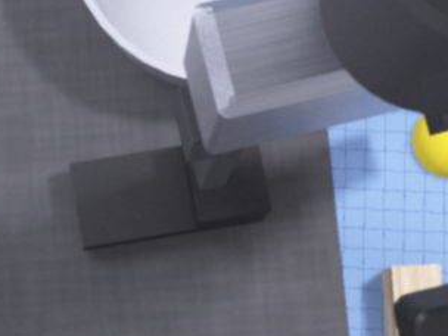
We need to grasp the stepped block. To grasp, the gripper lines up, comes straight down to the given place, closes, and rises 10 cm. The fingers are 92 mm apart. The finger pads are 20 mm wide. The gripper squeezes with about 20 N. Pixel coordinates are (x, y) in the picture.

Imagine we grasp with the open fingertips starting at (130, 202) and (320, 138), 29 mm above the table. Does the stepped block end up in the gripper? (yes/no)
yes
